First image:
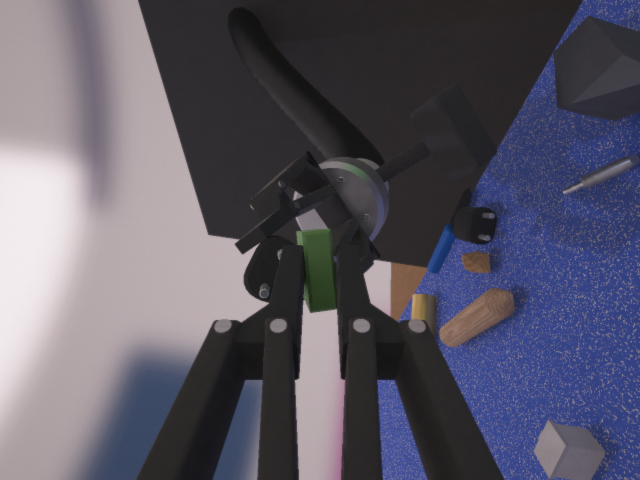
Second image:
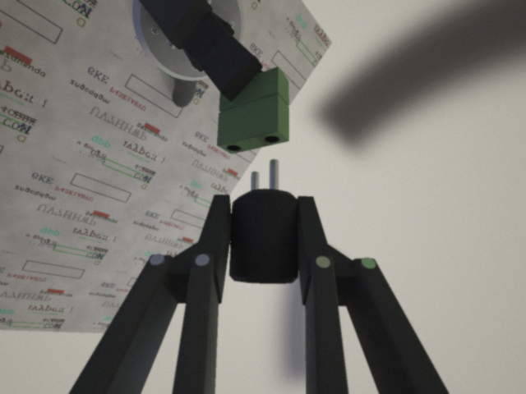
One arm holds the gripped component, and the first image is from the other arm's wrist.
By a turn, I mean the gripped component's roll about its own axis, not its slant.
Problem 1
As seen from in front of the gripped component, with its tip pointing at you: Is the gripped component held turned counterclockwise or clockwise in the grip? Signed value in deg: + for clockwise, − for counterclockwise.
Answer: -28
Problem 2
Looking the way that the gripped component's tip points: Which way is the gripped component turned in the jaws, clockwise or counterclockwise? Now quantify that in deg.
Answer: 28° clockwise
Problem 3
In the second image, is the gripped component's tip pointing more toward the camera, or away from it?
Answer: away
